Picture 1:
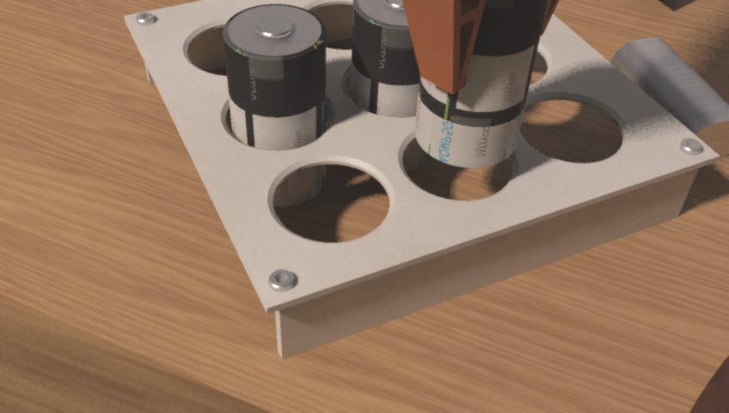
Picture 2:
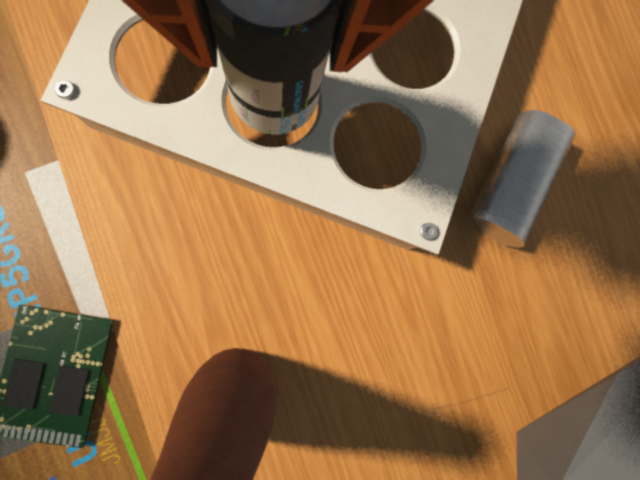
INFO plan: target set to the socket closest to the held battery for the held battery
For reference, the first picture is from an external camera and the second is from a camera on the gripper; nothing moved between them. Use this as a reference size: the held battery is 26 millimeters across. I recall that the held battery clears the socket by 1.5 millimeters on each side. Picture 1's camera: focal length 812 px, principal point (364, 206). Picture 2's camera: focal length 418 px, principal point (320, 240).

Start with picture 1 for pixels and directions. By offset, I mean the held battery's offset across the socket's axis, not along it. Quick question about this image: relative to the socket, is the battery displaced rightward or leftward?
It's displaced rightward.
